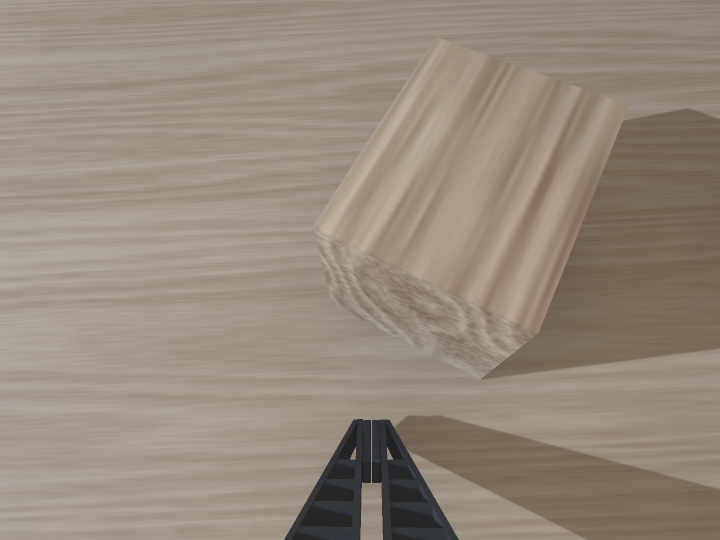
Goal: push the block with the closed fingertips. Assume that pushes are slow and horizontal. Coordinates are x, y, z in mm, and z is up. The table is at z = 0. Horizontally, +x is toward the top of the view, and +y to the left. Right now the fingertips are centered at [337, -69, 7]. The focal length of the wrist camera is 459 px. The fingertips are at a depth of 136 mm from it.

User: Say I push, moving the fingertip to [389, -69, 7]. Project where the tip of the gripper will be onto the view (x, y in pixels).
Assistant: [370, 266]

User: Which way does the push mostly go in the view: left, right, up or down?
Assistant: up

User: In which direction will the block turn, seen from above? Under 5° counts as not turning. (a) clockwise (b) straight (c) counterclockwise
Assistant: a

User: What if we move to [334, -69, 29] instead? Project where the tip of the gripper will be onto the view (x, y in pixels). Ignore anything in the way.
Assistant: [371, 436]

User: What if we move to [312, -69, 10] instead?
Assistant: [372, 523]
